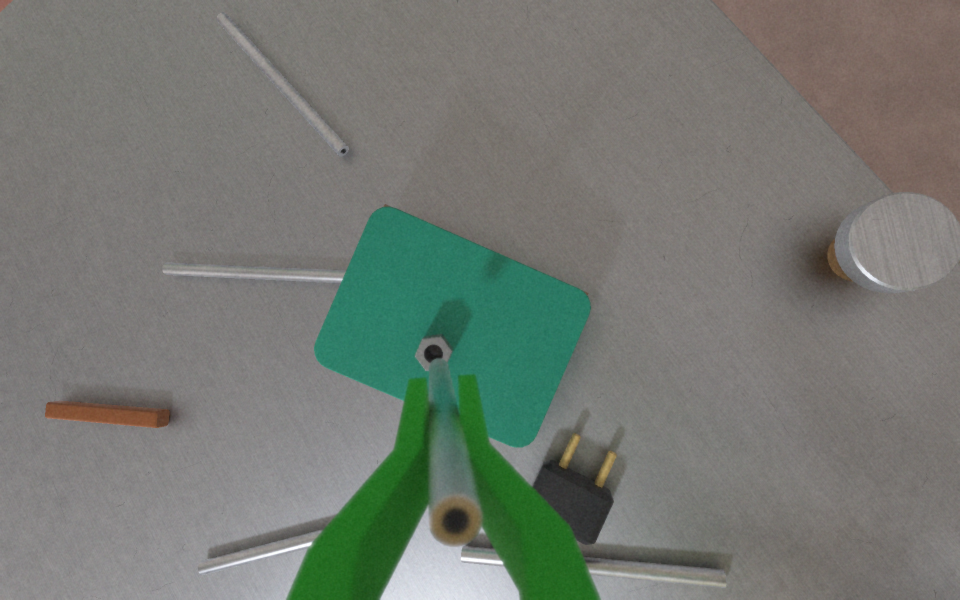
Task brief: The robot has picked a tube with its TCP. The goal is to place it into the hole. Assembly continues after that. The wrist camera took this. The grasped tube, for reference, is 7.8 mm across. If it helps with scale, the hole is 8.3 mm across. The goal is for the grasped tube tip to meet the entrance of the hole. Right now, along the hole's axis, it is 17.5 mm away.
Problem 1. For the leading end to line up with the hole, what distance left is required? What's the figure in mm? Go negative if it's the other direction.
3.2
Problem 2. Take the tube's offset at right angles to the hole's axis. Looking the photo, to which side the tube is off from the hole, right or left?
Right
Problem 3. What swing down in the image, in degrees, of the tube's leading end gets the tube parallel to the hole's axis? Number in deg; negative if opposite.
1
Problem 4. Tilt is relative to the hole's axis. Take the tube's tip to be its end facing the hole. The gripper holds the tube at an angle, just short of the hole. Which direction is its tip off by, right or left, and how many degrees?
Left, 4 degrees
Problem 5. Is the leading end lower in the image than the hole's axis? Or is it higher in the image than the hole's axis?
Lower
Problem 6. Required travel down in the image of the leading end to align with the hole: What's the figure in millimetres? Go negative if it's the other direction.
-3.4
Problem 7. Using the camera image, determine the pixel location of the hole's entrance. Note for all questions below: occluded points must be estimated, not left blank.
[433, 354]
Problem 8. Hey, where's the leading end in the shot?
[438, 368]
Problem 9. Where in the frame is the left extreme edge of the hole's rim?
[423, 354]
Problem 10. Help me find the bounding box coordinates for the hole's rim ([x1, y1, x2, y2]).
[423, 344, 442, 363]
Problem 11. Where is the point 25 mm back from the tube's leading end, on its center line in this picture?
[440, 380]
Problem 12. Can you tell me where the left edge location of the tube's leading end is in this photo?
[429, 368]
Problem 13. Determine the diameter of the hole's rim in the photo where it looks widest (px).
19
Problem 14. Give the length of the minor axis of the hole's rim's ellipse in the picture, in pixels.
19
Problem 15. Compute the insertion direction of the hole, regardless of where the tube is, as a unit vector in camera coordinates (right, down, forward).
[-0.03, -0.02, 1.00]
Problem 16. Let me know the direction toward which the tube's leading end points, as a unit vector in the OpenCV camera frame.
[-0.10, -0.04, 0.99]
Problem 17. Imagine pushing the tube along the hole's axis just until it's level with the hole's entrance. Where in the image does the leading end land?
[440, 361]
